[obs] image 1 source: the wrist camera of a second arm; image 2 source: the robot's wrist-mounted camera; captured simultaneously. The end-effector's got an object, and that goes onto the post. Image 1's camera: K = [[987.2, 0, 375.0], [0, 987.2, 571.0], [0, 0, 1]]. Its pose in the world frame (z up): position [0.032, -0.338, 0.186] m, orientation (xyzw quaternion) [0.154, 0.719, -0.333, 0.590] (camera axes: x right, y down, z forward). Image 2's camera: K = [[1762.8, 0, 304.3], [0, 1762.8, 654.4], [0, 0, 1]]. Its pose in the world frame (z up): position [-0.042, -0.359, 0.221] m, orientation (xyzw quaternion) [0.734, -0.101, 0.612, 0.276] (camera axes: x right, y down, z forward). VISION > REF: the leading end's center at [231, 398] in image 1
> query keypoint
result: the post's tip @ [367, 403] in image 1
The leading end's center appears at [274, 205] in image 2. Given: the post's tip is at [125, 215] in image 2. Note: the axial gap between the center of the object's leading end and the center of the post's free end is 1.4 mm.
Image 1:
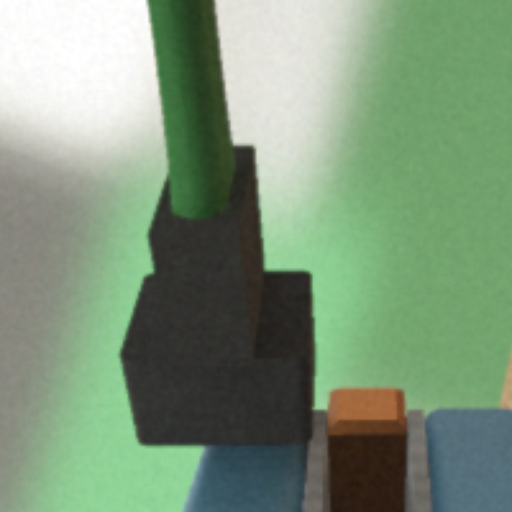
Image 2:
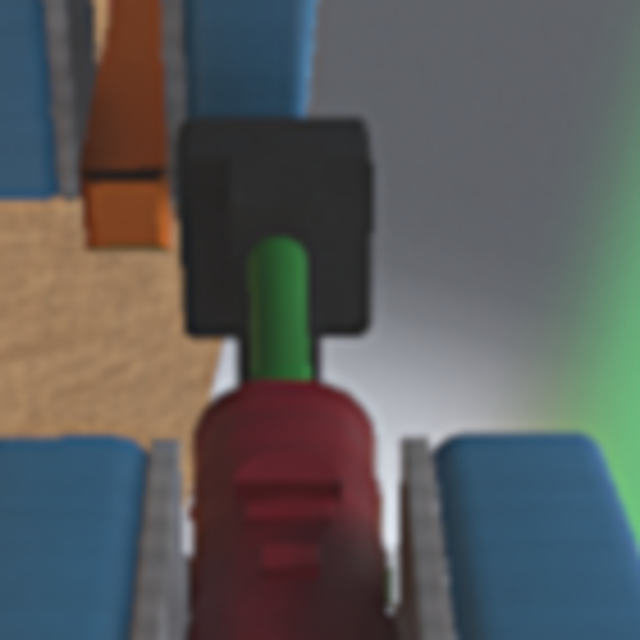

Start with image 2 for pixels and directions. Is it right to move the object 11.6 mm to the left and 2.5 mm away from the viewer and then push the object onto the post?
Yes. It's already straight, so go ahead.
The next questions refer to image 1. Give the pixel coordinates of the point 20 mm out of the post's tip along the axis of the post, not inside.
[366, 177]
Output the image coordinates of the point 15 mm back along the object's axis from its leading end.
[211, 232]
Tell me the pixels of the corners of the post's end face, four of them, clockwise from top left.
[338, 388], [395, 387], [397, 419], [337, 420]
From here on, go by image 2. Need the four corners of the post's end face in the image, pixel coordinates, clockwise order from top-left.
[89, 184], [156, 183], [160, 245], [94, 245]
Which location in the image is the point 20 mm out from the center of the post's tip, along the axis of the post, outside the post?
[108, 337]
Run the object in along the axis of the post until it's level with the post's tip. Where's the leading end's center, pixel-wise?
[274, 198]
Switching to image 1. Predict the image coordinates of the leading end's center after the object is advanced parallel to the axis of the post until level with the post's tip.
[233, 412]
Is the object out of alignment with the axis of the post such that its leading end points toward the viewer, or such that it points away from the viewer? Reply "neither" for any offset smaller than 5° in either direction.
neither
